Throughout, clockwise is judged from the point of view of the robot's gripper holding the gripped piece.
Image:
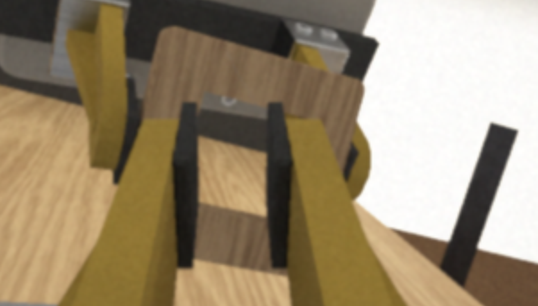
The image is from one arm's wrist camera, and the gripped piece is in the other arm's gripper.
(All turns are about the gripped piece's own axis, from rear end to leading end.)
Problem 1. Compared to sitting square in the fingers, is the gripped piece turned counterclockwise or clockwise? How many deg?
5° counterclockwise
